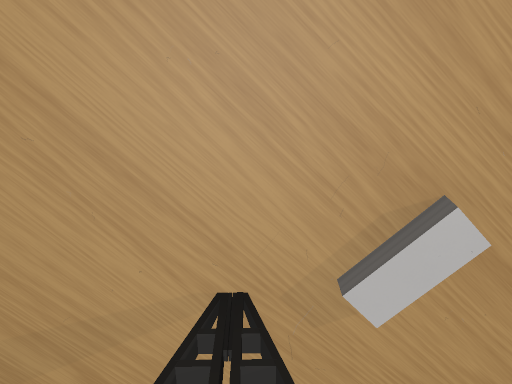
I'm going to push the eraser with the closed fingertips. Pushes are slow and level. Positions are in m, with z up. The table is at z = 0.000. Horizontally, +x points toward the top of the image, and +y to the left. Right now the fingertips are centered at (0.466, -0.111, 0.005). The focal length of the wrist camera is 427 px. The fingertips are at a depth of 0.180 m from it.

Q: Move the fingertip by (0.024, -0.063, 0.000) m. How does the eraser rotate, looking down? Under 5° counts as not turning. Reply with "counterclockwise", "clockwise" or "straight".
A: straight
